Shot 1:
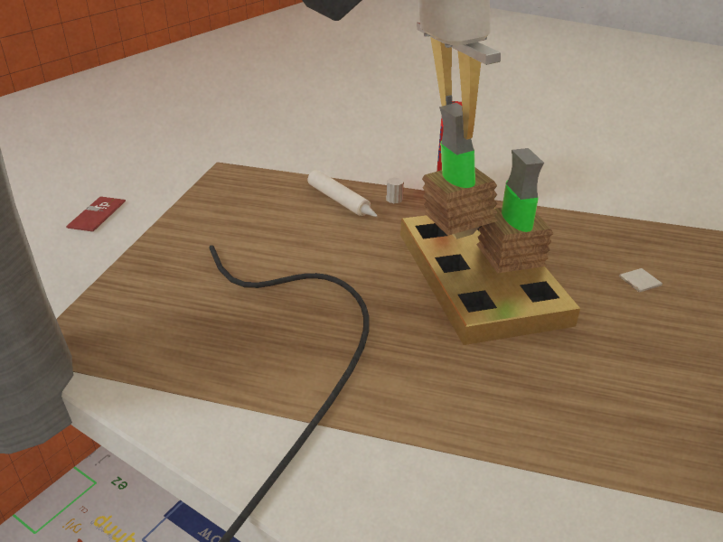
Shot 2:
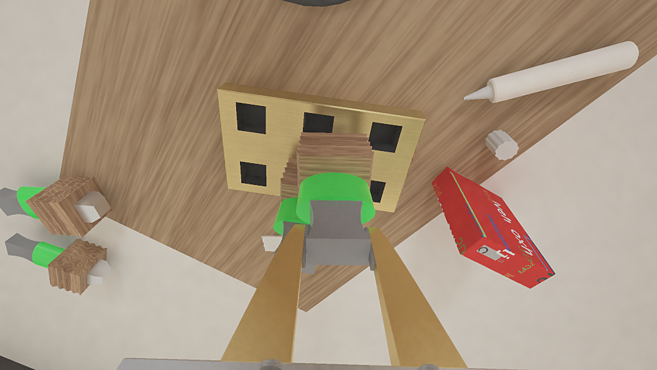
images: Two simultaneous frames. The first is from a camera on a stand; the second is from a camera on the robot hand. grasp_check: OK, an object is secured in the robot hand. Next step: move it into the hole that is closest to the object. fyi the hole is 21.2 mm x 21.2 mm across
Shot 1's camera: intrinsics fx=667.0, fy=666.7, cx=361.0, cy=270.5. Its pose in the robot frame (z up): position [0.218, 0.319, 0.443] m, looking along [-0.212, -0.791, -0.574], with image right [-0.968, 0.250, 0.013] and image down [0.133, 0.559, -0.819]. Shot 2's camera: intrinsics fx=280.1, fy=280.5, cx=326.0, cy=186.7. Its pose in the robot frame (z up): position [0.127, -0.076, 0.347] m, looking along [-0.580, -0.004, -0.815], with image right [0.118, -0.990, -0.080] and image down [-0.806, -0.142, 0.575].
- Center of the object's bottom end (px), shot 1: (460, 232)
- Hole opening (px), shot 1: (452, 263)
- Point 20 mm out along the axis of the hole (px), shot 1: (454, 240)
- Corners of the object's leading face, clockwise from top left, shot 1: (448, 231), (464, 226), (472, 234), (456, 239)
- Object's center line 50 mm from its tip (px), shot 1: (458, 172)
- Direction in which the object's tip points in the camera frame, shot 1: [0.11, 0.84, 0.54]
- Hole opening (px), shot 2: (317, 128)
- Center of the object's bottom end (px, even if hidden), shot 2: (332, 154)
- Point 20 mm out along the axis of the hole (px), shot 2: (314, 140)
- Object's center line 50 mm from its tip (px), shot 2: (334, 191)
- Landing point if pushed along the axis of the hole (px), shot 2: (333, 143)
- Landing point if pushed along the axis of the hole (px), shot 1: (458, 252)

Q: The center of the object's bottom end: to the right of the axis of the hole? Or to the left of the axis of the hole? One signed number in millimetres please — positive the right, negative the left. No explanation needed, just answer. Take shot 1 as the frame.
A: 4

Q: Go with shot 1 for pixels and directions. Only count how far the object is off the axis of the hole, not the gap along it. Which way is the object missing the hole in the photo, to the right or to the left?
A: It's missing it to the right.

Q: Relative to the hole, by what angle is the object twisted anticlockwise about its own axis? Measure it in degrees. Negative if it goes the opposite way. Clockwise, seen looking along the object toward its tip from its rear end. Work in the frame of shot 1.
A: 6

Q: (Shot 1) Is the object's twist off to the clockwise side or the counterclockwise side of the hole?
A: counterclockwise

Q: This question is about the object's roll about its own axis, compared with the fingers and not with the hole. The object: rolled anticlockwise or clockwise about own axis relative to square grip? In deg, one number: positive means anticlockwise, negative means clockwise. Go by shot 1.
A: 2

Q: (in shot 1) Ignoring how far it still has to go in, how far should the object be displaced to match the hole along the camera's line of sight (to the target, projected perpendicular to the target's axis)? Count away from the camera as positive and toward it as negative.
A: -16 mm

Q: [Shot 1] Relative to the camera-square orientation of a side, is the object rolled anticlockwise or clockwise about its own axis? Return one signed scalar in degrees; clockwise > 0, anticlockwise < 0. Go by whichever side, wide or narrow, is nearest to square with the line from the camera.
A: -26

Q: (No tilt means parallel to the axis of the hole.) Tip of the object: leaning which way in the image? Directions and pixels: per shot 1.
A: Right
